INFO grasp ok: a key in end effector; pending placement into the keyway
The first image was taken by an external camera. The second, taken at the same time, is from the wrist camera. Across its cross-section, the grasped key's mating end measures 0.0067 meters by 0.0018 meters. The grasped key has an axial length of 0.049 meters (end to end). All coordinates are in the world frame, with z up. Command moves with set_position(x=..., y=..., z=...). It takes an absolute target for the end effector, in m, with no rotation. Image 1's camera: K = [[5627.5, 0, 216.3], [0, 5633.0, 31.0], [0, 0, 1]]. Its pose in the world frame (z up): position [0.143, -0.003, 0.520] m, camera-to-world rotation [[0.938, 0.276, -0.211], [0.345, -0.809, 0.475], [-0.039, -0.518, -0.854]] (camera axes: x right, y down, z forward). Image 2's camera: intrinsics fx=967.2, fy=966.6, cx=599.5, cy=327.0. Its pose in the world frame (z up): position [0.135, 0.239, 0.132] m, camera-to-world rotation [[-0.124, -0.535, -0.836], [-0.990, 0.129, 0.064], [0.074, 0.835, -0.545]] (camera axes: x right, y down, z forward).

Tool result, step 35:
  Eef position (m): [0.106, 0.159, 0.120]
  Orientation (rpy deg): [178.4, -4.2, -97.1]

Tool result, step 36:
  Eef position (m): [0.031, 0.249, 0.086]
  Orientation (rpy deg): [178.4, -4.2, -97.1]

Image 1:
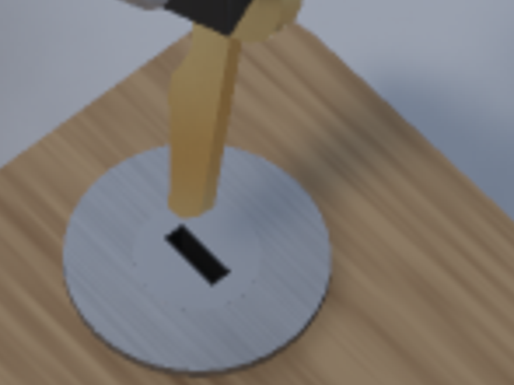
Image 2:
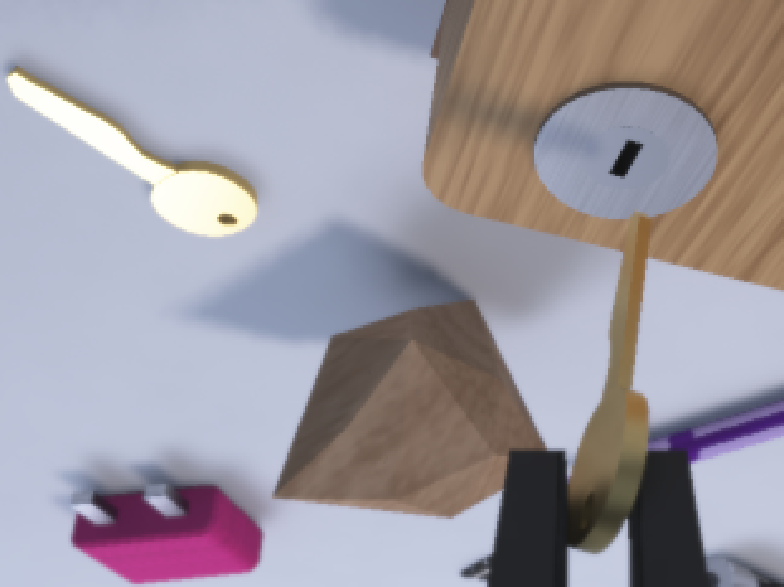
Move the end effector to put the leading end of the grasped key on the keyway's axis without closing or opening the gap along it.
set_position(x=0.032, y=0.250, z=0.086)
